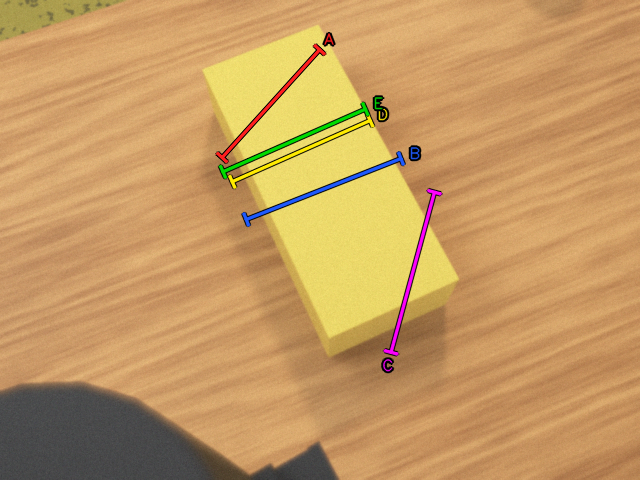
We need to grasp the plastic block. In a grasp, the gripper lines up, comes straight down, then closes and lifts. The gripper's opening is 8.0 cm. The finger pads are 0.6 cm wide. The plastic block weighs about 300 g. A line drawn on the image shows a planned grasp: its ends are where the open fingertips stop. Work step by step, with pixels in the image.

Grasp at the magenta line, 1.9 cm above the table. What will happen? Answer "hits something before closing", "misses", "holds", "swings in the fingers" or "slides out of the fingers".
Open fingertips: (391, 352) and (434, 192)
Way in: clear.
The fingers overlap it by 1.9 cm from their tips.
They meet a corner or a slope.
That's too steep for friction to hold.
Answer: slides out of the fingers
